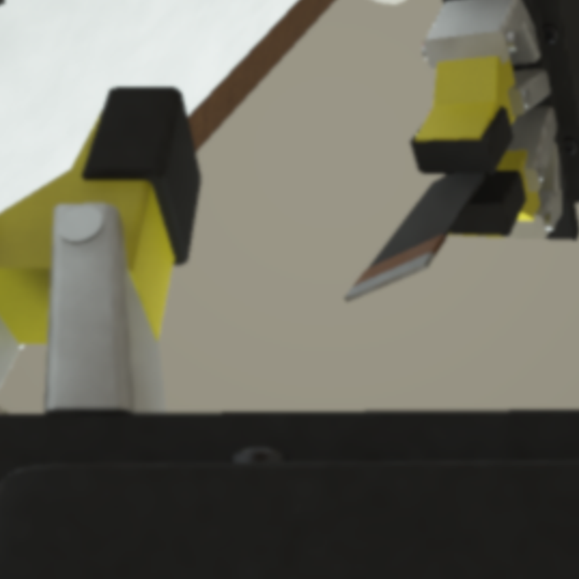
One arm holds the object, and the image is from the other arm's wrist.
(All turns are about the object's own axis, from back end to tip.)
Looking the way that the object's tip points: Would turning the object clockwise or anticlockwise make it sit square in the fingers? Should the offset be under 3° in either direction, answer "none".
anticlockwise
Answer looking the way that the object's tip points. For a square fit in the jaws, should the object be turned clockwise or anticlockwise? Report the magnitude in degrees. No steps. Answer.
27.2° anticlockwise
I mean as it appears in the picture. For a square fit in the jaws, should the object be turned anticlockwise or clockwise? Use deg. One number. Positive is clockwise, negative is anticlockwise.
27.2
